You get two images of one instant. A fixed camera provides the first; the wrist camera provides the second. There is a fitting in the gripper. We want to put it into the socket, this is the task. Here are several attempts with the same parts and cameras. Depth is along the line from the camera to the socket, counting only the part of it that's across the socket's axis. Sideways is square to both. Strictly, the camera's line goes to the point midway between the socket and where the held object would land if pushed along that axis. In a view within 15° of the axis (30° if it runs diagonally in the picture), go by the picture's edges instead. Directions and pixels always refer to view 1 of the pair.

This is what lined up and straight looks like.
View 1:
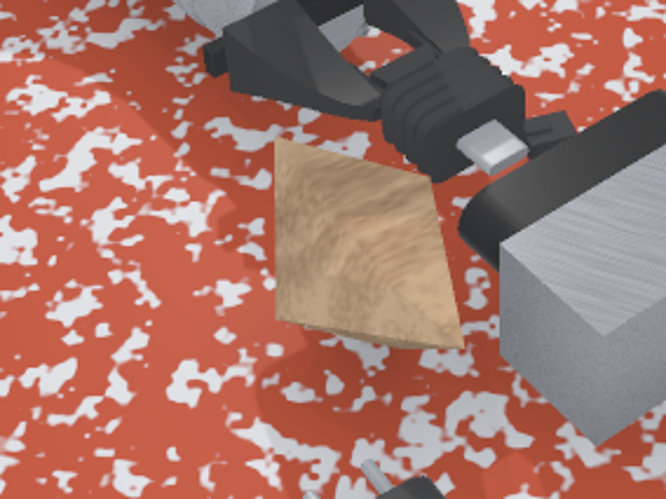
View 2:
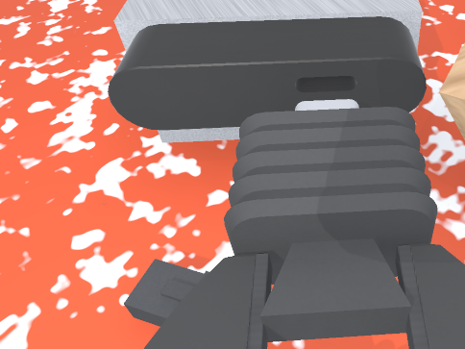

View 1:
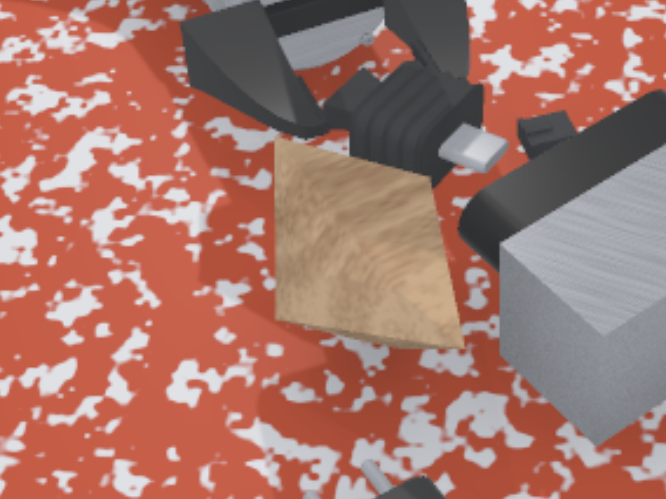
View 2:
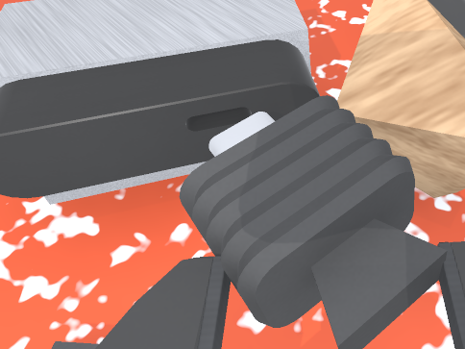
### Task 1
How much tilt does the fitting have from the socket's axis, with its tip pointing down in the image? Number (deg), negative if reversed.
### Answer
-18
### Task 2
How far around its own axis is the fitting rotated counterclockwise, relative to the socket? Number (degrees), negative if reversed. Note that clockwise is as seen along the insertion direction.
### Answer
+6
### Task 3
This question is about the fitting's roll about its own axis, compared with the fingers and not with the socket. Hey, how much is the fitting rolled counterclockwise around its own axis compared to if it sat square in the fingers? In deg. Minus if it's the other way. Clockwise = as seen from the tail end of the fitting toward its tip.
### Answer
+6
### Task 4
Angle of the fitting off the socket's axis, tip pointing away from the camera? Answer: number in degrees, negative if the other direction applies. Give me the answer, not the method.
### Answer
+12
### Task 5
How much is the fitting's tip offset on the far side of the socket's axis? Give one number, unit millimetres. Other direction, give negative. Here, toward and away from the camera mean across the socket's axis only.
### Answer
-5.7
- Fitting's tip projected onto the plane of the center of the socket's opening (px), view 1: (518, 175)

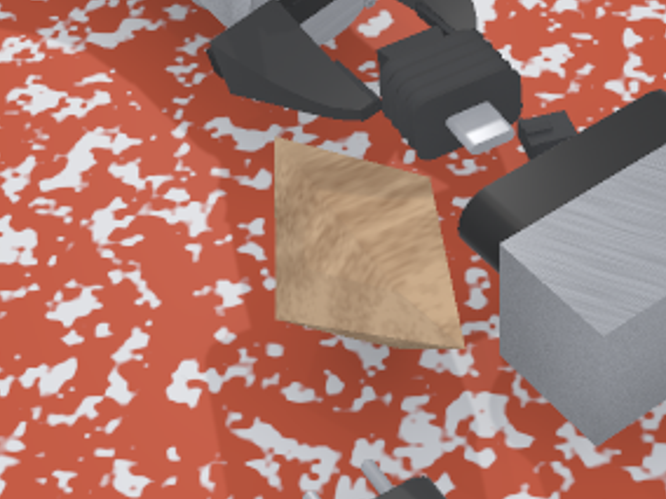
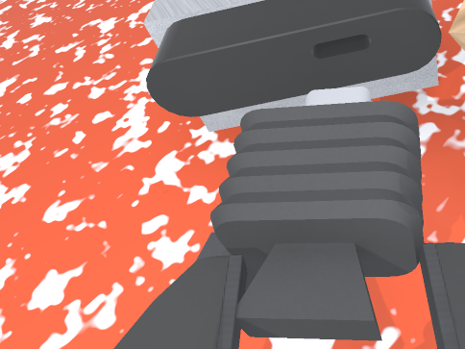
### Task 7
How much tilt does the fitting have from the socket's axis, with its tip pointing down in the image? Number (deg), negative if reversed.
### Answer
+6
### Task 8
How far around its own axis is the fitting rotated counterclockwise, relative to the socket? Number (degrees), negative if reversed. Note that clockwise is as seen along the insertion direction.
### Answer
-2
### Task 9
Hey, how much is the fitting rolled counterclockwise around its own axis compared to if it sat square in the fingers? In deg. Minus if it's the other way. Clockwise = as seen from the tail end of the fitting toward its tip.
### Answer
+10
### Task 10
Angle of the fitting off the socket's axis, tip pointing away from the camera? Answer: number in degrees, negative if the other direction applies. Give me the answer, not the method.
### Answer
-7
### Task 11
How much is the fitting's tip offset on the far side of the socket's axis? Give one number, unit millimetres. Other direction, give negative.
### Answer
+1.6
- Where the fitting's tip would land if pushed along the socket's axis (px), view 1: (534, 176)

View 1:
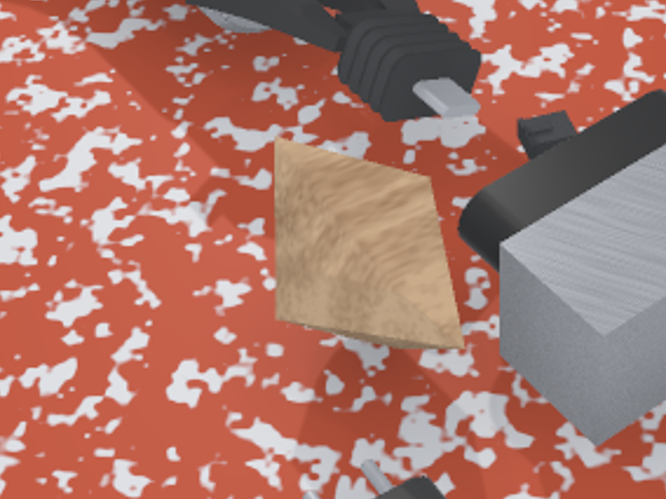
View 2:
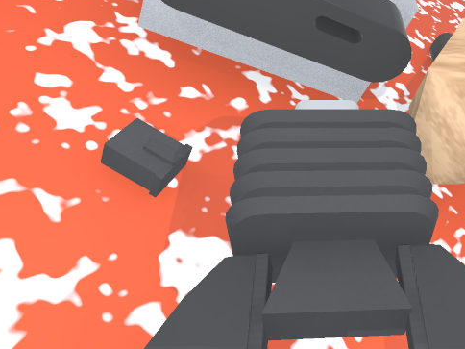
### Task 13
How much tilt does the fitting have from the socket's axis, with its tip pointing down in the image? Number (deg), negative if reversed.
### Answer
0
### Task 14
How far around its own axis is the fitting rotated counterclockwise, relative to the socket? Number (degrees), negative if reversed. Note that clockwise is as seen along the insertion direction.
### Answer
+24
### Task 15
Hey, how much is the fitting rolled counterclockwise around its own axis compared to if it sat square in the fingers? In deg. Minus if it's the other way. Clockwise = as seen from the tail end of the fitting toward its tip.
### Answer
-3
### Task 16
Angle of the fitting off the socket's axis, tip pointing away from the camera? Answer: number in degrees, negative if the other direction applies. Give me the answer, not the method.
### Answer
0
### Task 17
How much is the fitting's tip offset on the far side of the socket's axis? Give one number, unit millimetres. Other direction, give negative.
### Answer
+4.1
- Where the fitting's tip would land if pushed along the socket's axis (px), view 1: (540, 176)

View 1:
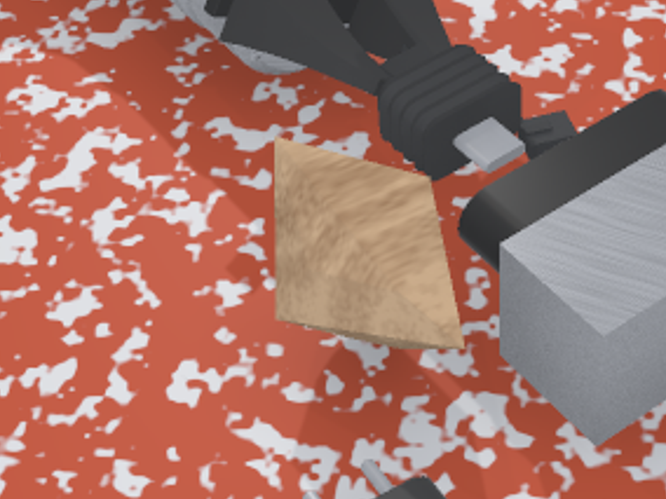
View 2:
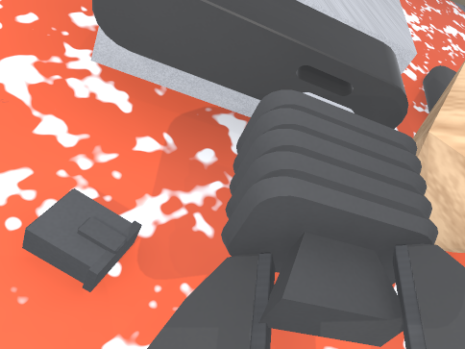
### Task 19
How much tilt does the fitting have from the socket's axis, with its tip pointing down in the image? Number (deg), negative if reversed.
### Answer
0
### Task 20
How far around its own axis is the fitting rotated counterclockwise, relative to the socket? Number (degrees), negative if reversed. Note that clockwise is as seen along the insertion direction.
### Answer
0
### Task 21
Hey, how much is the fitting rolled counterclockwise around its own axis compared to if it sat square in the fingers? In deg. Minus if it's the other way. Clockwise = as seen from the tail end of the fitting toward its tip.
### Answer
-30
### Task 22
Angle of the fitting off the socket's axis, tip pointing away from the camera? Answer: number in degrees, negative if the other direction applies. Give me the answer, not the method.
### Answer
0
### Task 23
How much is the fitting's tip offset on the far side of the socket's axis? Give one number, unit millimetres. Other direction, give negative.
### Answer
0.0
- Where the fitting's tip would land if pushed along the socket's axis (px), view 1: (529, 178)
